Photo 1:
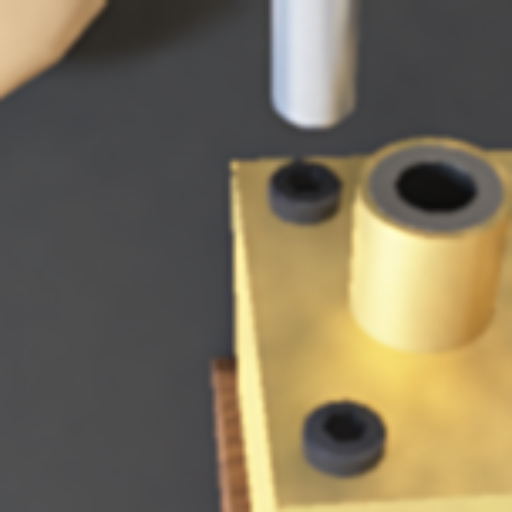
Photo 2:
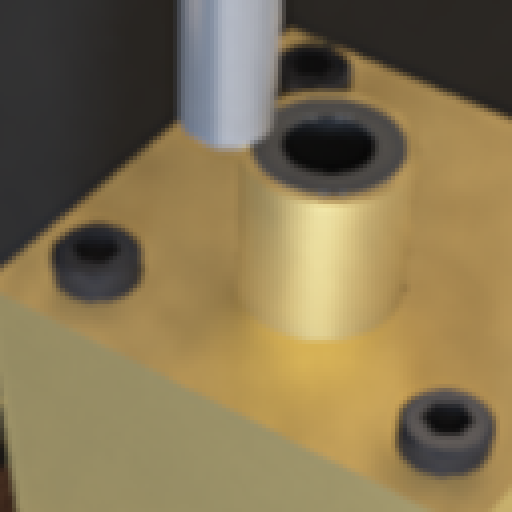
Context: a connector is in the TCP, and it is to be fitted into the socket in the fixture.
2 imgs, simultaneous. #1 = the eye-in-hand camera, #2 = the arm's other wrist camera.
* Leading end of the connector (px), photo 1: [313, 110]
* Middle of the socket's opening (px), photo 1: [436, 187]
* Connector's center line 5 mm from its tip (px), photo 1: [315, 38]
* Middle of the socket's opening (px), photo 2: [329, 145]
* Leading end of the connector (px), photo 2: [226, 128]
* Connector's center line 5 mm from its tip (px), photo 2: [229, 43]
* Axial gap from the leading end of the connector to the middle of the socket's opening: 5 mm
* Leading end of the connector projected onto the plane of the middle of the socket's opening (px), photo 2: [226, 209]
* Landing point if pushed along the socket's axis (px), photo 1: [311, 178]

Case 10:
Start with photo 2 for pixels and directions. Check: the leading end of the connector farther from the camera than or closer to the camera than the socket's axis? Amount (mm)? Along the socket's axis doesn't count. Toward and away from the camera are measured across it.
Closer, 7 mm

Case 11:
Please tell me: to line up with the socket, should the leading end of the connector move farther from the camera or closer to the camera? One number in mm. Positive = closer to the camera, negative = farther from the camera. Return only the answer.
-7
